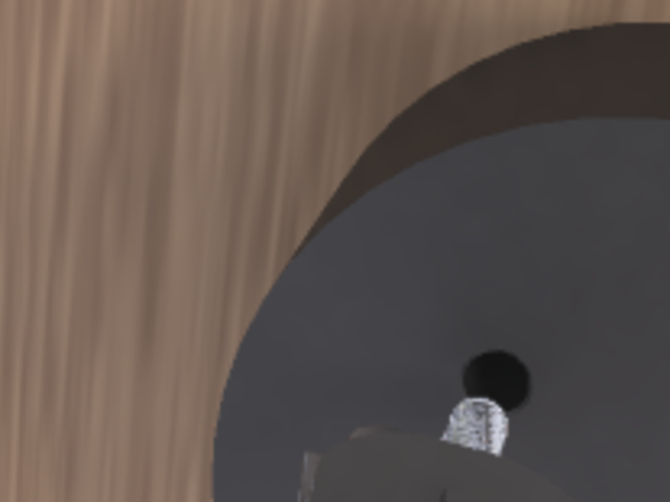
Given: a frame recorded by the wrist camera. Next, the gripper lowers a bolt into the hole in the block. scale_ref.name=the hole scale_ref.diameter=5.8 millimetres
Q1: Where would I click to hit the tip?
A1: (479, 423)
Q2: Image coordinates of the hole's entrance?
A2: (495, 384)
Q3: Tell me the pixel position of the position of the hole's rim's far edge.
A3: (486, 413)
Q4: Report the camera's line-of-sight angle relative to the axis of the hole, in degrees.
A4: 25
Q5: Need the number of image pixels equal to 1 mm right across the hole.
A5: 11.6
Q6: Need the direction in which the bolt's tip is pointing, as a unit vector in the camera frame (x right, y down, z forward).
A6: [0.18, -0.43, 0.88]
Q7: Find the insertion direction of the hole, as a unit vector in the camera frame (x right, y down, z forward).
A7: [0.18, -0.43, 0.88]
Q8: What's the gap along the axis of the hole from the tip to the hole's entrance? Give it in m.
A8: 0.005 m
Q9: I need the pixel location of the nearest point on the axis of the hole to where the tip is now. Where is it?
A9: (488, 406)
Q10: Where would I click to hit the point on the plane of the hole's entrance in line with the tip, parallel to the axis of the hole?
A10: (486, 401)
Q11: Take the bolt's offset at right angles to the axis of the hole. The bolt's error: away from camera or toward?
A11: Away from the camera.
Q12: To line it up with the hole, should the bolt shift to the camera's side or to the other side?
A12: the camera's side
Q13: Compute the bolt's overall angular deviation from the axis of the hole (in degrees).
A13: 0
